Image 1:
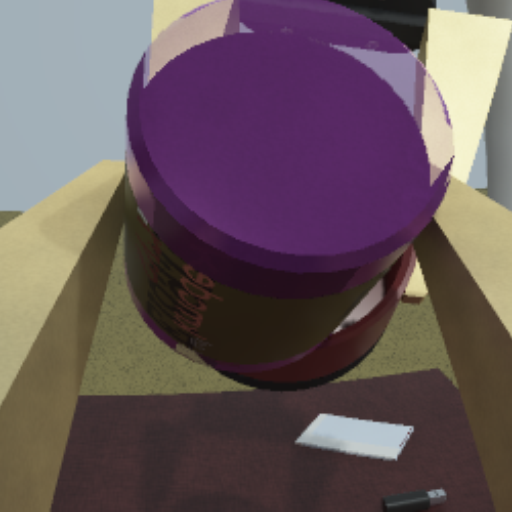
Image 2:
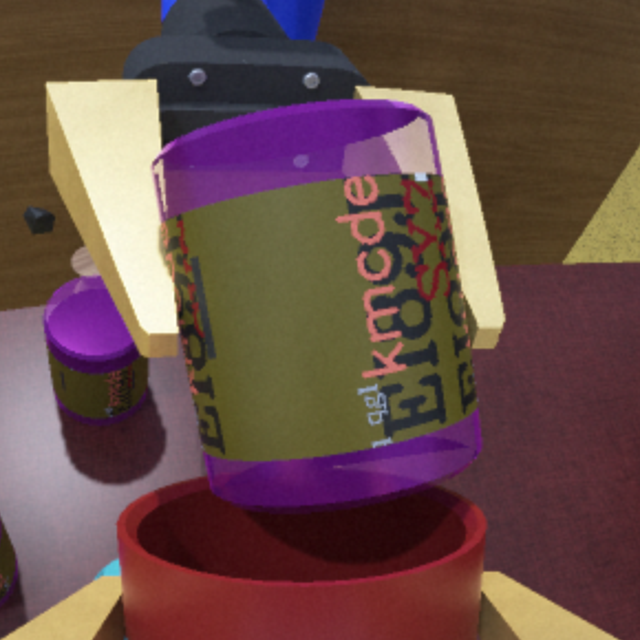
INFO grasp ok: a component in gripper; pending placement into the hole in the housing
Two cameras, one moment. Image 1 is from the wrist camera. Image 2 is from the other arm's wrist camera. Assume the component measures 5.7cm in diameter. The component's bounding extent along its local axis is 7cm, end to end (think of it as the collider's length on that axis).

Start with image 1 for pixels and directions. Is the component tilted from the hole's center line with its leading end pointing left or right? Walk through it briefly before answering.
Leading end at [239, 264]
50 mm back along its center line: [277, 166]
If it were straight, that would be at [235, 155]
The difference has a component of 42.2 px right
At about 5.3 px/mm, that's 42.2 / 5.3 = 8.0 mm
Its tail end leans asin(8.0 / 50) = 9° that way, so its leading end points left
Answer: left
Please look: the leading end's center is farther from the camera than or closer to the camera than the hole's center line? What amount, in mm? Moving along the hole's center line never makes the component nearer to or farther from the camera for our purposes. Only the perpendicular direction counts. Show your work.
Image 1: leading end at [239, 264], hole at [288, 226]
Image 2: leading end at [347, 469], hole at [301, 513]
Let g be the gap along the axis, d the offset away from image 1's camera, and s the offset to the right in image 1
s ≈ -12.2 mm
In image 1 it looks -10.6 mm out along the axis: 0.46 g + 0.88 d + 0.06 s = -10.6
In image 2 it looks 9.0 mm out along the axis: 0.95 g - 0.3 d - 0.06 s = 9.0
Solving: g = 4.4 mm, d = -13.5 mm
Answer: closer, 13.5 mm
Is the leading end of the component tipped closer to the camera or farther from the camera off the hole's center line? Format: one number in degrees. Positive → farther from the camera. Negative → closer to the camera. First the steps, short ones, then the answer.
If it were straight, the component would be seen about 24° from end-on
It's seen about 23° from end-on
Its tail end leans 24 - 23 = 1° closer to the camera, so its leading end points farther from the camera
Answer: 1
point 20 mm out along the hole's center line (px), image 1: [292, 188]
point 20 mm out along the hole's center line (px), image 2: [301, 409]
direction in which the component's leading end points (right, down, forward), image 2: [0.17, 0.96, 0.21]
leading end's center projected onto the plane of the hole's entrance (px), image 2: [346, 490]
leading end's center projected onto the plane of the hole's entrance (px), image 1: [239, 271]
